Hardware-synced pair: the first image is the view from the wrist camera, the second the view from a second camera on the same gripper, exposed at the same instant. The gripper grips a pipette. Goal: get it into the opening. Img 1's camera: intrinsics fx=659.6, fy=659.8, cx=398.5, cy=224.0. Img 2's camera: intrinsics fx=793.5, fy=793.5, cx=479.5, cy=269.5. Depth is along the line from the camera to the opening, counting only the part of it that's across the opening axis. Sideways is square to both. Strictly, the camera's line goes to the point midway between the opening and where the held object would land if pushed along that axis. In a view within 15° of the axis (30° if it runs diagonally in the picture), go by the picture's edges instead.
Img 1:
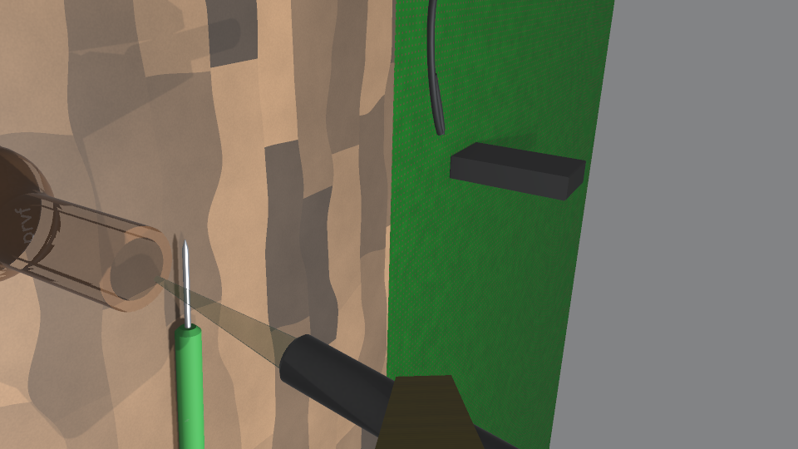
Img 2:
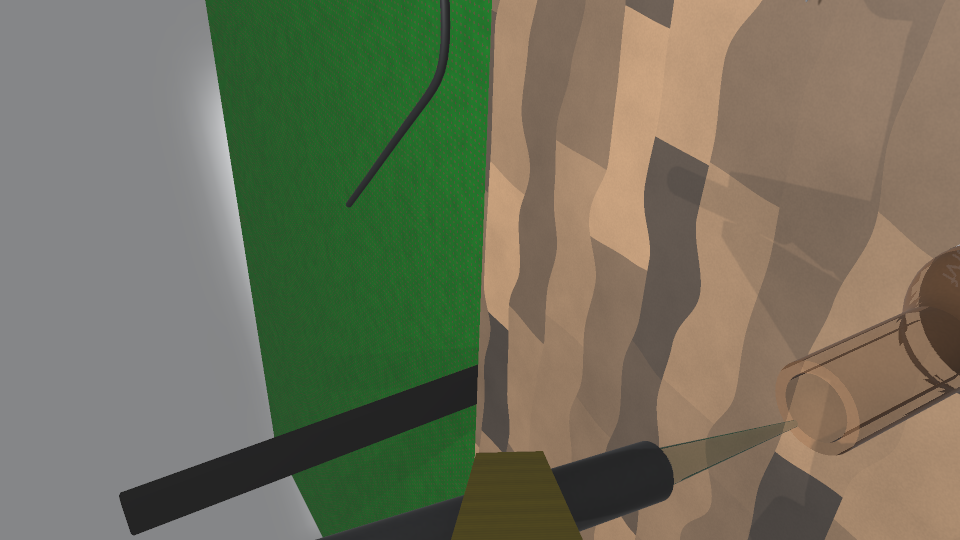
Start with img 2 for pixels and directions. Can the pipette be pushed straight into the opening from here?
No. Swing the pipette's back end 5 deg toward the bottom of the picture and 9 deg further from the camera, pivoting on its tip. Then slide it straight in.
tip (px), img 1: [156, 278]
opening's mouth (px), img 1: [137, 269]
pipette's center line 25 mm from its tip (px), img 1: [251, 332]
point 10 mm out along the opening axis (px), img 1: [172, 281]
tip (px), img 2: [794, 423]
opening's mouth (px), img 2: [815, 407]
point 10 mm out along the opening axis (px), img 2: [777, 426]
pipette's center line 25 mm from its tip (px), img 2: [699, 455]
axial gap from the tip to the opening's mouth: 7 mm
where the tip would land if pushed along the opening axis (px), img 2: [819, 411]
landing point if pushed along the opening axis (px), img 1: [133, 270]
